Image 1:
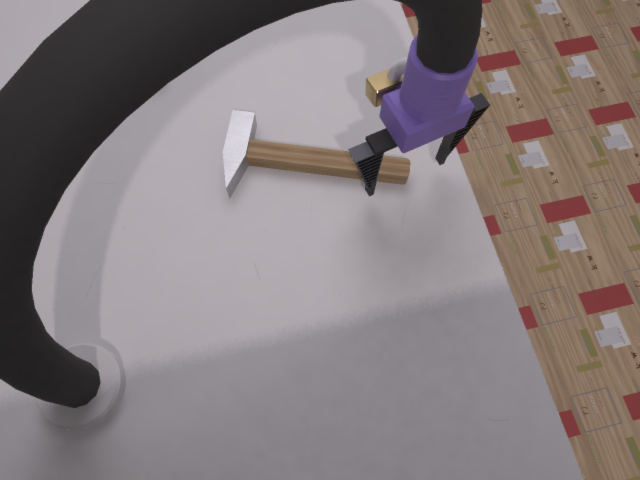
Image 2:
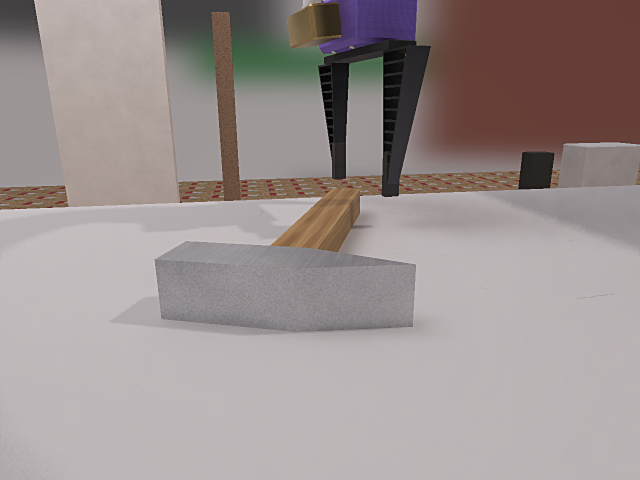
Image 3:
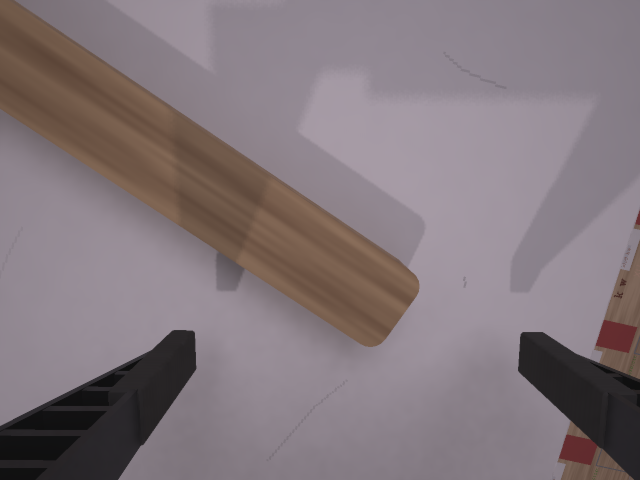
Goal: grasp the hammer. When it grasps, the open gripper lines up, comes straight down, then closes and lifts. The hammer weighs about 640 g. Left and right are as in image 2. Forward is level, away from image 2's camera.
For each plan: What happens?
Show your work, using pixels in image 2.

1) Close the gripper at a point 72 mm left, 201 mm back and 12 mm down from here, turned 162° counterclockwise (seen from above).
Open fingertips: [253, 254] and [232, 331]
Their height above the table: 13 mm
Way in: clear.
The fingers overlap it by 16 mm from their tips.
Width at the pads: 32 mm
Once gripped, the pads press on it about 15° from head-on.
Weight: about 640 g
Center of mass: [273, 276], 16 mm horizontally from the middle of where it's gripped
The pads can hold that.
Answer: It's held firmly, and lifts cleanly.
